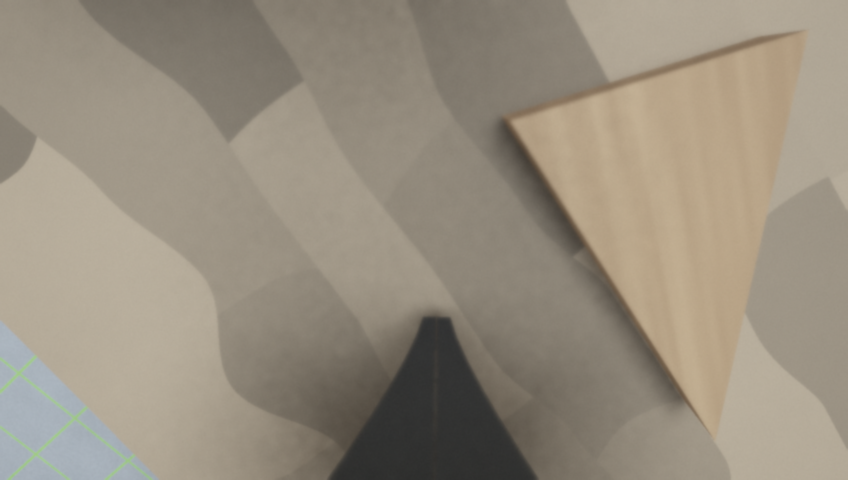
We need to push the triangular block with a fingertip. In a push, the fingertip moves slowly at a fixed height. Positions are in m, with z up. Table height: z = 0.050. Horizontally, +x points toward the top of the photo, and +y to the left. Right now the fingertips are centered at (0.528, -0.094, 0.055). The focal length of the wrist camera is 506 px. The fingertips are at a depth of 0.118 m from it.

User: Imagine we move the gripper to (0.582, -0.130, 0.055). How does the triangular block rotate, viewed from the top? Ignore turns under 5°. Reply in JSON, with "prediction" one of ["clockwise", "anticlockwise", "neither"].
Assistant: {"prediction": "clockwise"}

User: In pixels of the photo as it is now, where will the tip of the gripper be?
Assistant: (619, 84)

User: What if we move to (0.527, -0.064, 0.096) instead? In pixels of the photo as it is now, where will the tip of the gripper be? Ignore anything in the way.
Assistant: (243, 447)

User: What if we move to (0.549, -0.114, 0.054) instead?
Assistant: (525, 238)

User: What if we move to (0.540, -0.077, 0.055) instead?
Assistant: (362, 279)

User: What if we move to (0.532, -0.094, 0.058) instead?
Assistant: (436, 317)
